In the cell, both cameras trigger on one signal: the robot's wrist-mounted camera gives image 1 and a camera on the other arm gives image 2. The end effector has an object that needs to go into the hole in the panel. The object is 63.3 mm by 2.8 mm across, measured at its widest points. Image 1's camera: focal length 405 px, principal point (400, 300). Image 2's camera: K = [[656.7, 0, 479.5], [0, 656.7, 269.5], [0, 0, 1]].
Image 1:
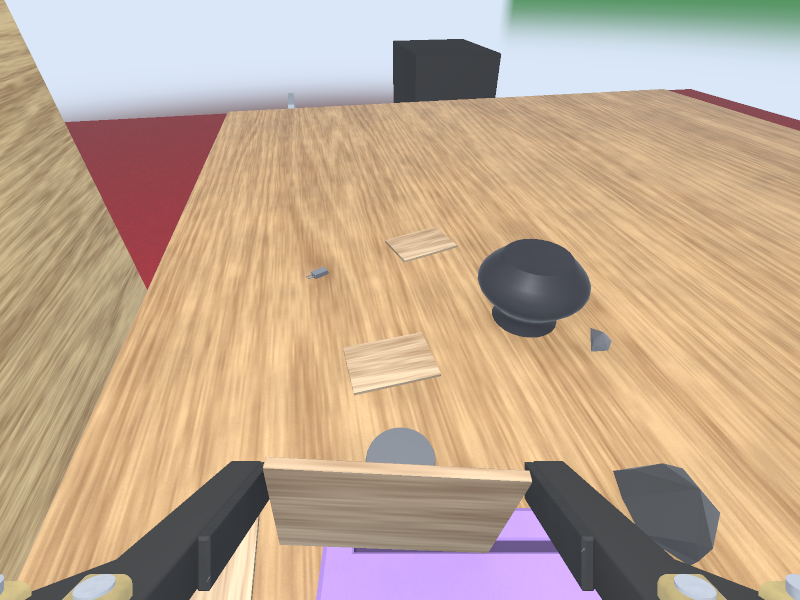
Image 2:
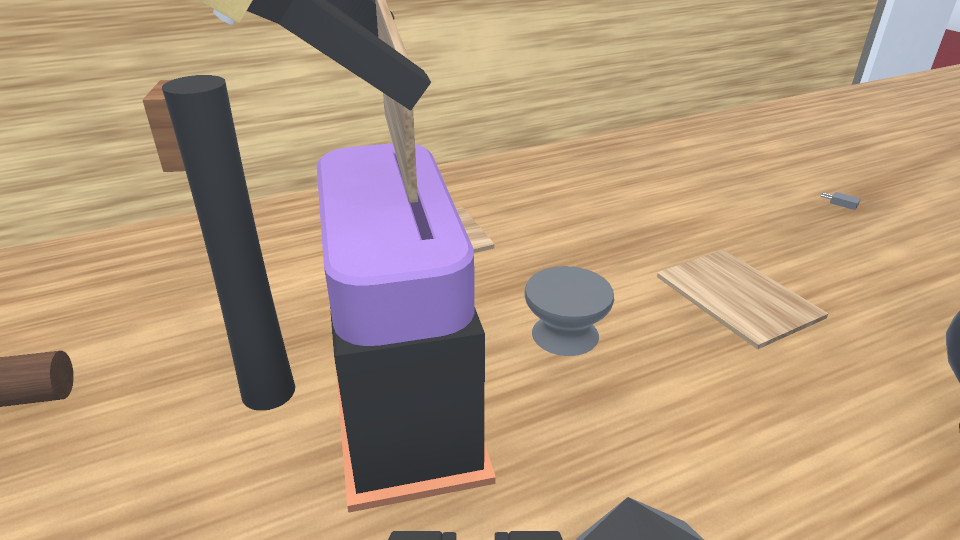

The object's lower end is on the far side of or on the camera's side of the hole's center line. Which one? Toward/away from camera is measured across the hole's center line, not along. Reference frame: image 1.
camera's side
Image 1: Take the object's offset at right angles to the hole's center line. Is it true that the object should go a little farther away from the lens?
Yes
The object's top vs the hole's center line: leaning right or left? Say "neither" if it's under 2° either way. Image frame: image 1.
right
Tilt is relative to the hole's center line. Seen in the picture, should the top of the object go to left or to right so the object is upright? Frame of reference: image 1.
left
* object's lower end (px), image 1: (385, 544)
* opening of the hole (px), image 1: (456, 545)
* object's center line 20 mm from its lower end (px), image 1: (391, 515)
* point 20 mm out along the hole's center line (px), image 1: (462, 517)
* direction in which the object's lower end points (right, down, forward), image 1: [-0.10, 0.77, 0.63]
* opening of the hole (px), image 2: (411, 189)
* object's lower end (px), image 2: (399, 154)
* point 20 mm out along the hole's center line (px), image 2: (407, 131)
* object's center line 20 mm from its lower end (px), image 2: (396, 100)
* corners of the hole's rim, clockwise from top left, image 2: (394, 152), (403, 151), (433, 237), (422, 239)
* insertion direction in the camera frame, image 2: [0.00, 0.83, 0.55]
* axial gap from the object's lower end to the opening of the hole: 3 mm
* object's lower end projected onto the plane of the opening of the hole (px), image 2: (400, 162)
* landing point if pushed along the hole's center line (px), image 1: (385, 548)
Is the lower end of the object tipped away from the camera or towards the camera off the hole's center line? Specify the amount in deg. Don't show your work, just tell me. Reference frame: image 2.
6° away
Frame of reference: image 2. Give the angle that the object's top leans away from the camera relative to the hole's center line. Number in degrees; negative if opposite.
-6
